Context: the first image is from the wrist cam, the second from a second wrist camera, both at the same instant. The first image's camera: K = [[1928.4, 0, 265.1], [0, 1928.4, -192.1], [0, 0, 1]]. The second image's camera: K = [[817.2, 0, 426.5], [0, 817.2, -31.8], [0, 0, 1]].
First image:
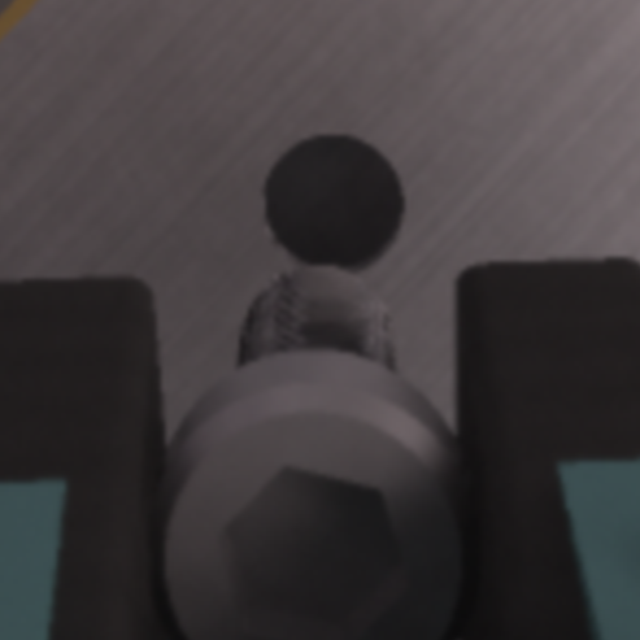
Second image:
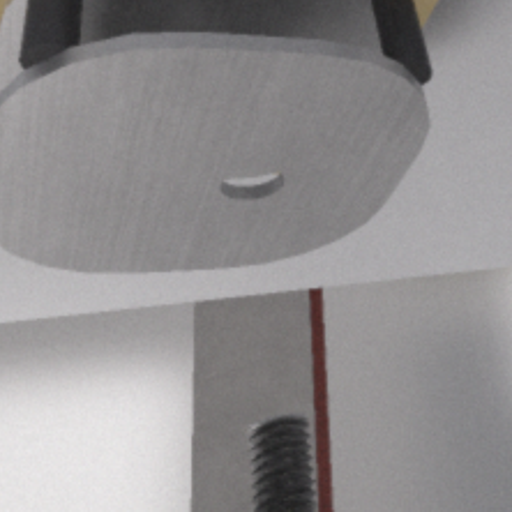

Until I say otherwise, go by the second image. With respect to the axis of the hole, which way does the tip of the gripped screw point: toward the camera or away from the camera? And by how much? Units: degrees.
0.0°
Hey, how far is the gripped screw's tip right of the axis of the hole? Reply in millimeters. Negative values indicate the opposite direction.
1
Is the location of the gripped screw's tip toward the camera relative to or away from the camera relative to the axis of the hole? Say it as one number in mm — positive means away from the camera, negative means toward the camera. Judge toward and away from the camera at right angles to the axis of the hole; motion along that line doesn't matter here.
0
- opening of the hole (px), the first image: [333, 205]
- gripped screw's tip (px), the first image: [317, 337]
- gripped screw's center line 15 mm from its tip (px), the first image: [315, 462]
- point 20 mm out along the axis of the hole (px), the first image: [335, 297]
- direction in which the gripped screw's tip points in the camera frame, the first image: [0.03, 0.01, 1.00]
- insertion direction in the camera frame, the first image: [0.03, 0.01, 1.00]
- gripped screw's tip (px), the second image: [277, 422]
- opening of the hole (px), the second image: [252, 184]
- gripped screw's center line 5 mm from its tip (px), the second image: [283, 481]
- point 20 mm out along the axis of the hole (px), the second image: [267, 362]
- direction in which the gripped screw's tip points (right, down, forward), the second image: [-0.21, -0.73, 0.65]
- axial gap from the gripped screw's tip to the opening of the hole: 26 mm
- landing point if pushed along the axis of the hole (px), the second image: [257, 181]
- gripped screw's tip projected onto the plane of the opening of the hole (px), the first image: [319, 208]
